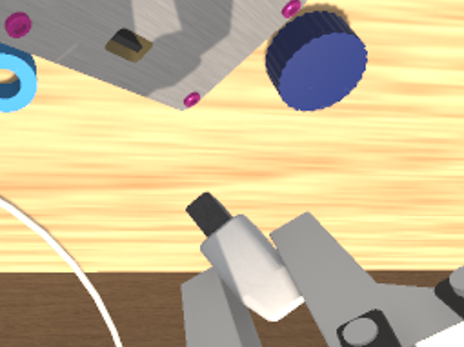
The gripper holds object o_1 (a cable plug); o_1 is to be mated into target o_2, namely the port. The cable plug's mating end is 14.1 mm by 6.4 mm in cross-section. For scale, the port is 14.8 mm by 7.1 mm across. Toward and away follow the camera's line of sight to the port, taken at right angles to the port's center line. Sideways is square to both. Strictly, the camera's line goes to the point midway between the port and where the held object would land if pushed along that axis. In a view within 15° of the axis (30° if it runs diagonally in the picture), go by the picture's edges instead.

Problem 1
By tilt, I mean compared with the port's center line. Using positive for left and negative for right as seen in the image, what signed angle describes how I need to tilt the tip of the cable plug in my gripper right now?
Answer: -7°

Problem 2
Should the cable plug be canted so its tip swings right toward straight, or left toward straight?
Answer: Right

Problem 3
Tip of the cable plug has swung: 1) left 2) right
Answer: 1

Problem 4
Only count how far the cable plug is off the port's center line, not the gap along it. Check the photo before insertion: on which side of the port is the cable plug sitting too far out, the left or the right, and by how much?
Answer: The left, 5.4 mm

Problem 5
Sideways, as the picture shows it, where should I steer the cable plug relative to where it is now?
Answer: Further right

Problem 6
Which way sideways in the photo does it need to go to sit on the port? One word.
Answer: right

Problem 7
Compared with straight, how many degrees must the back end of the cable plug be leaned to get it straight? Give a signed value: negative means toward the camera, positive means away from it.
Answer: +2°

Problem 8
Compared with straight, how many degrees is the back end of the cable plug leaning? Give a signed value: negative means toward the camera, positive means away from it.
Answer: -2°

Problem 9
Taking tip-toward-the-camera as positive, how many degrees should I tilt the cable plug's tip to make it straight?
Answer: 2 degrees

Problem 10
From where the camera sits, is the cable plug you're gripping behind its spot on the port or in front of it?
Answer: Behind

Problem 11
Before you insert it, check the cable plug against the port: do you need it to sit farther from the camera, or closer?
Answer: Closer

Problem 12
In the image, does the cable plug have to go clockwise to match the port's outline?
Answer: No.
